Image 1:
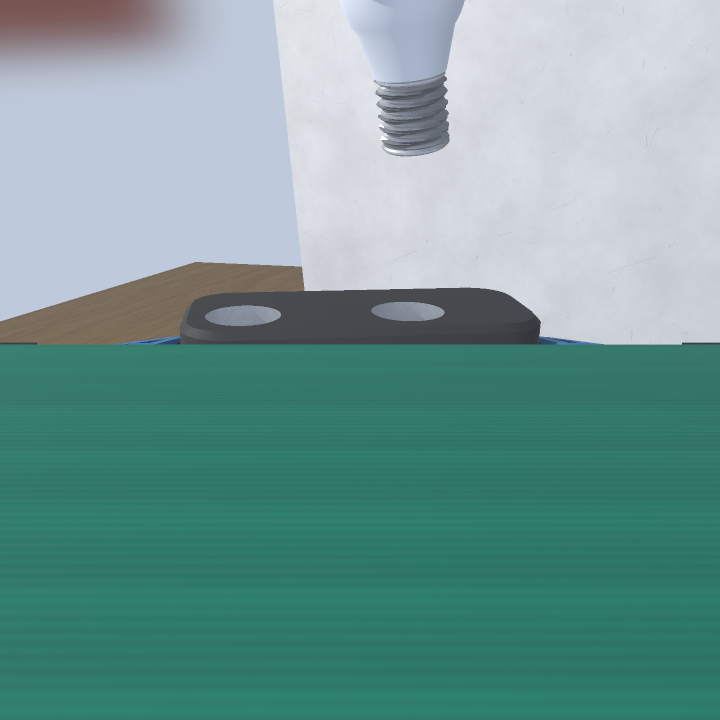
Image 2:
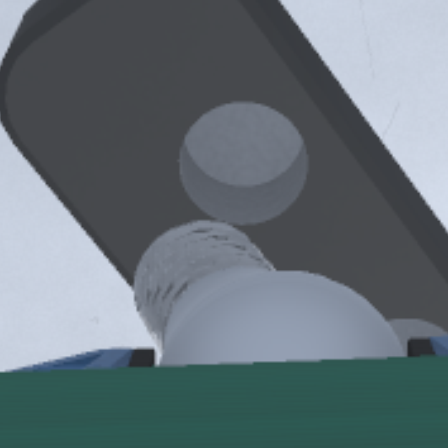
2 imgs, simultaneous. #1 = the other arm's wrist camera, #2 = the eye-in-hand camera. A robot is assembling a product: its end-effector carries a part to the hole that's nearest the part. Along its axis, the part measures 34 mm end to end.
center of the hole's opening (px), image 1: (407, 311)
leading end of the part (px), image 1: (415, 145)
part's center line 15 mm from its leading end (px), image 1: (408, 52)
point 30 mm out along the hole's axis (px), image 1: (413, 135)
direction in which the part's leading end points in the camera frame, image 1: [0.13, 0.82, 0.55]
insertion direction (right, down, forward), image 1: [-0.01, 0.95, 0.33]
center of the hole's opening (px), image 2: (243, 164)
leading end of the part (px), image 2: (196, 281)
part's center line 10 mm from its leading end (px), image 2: (228, 325)
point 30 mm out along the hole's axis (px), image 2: (242, 275)
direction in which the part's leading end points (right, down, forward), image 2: [-0.31, -0.39, 0.87]
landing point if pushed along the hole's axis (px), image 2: (204, 176)
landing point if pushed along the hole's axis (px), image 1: (410, 305)
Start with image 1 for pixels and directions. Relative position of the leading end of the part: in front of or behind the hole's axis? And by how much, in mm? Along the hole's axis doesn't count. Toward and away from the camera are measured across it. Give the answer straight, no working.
behind, 4.2 mm
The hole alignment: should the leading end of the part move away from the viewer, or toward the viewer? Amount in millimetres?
toward, 4.2 mm
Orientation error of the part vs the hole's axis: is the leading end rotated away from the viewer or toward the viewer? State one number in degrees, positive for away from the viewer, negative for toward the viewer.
+16
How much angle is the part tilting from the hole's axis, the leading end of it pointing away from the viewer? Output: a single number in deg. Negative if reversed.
+16
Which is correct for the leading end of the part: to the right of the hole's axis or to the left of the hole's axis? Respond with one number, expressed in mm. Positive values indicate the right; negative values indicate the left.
+0.4
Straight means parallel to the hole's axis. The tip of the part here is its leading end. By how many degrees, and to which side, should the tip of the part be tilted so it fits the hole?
7° to the left
